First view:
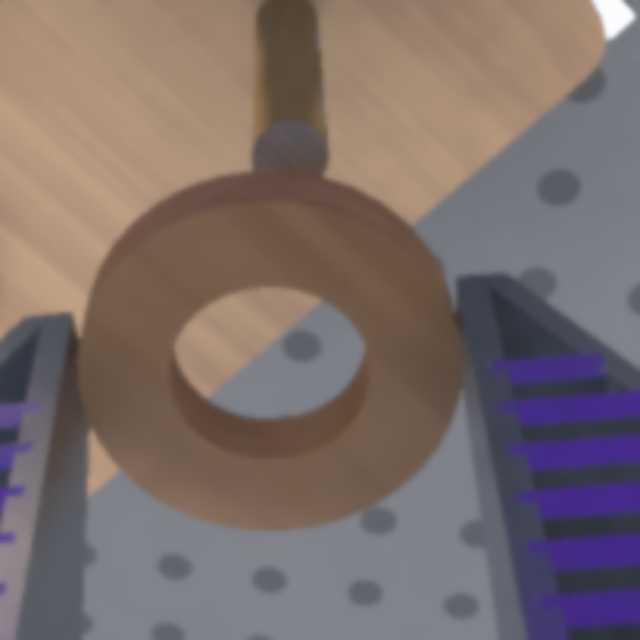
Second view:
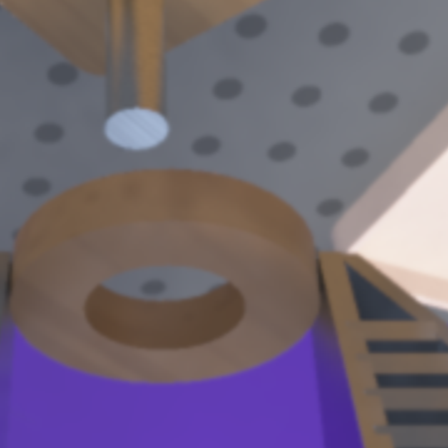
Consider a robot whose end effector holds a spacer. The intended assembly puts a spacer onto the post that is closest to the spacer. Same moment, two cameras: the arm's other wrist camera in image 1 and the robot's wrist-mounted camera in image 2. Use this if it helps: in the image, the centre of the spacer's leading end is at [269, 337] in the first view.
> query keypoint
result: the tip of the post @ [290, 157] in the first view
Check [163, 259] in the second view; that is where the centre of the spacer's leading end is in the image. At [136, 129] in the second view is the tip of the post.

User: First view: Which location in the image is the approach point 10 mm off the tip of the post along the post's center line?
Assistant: [291, 201]

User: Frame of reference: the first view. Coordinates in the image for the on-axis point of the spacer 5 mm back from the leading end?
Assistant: [269, 367]

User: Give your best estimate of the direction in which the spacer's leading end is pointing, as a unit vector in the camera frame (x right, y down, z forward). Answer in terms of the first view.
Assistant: [0.03, -0.48, 0.88]

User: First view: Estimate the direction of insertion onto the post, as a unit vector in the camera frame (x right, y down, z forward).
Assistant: [0.03, -0.48, 0.88]

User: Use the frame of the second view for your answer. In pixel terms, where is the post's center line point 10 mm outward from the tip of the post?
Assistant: [136, 195]

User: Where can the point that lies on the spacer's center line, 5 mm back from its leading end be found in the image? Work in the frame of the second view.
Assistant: [164, 298]

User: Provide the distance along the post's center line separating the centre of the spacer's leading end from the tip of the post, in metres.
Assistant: 0.023

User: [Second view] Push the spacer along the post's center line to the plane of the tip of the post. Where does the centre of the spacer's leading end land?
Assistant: [160, 93]

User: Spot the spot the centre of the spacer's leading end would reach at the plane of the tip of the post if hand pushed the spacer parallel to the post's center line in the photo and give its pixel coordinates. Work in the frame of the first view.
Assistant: [269, 219]

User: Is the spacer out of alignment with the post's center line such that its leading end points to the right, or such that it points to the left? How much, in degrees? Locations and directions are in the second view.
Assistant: 0.0°

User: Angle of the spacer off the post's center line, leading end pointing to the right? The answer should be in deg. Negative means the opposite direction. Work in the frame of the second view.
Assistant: 0.0

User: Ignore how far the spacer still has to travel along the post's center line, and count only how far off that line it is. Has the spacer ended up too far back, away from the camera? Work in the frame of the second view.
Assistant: No

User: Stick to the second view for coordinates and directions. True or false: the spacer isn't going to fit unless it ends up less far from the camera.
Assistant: False

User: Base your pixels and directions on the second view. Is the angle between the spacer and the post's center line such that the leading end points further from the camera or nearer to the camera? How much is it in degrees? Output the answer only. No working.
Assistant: 0.0°
